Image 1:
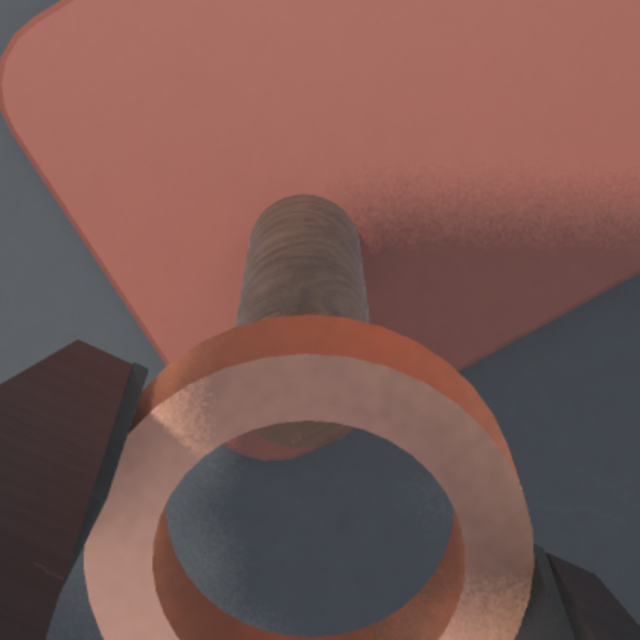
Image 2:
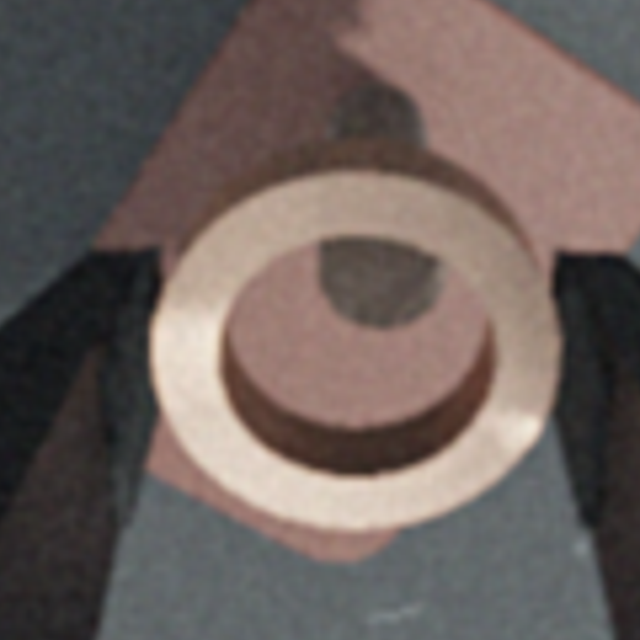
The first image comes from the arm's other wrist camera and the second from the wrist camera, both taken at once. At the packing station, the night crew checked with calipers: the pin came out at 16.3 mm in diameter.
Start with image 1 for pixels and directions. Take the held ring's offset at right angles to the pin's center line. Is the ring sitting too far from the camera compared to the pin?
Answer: Yes
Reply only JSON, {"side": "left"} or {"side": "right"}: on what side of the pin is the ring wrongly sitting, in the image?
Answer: {"side": "right"}
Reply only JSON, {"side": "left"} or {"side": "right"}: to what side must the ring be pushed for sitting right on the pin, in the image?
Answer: {"side": "left"}
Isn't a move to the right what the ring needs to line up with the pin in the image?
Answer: No
